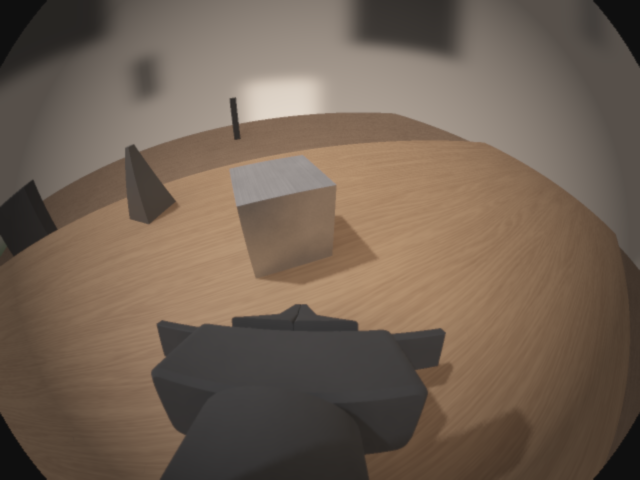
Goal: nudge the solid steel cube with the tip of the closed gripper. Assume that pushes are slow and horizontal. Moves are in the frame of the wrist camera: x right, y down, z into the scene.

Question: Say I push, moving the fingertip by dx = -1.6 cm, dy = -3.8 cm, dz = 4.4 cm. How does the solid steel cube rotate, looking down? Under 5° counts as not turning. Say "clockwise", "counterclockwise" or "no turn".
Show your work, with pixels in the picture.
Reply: The push goes from [301, 314] to [285, 248].
In the picture, it goes mostly up.
The center of mass is at [279, 211]. Projected to the push's height, it's at [282, 231].
The push's line passes through the center of mass.
Pushing up, through the center of mass, slides it with almost no turn.
Answer: no turn

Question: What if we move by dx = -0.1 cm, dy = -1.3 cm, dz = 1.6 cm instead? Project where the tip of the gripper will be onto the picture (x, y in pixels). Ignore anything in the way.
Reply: [301, 288]
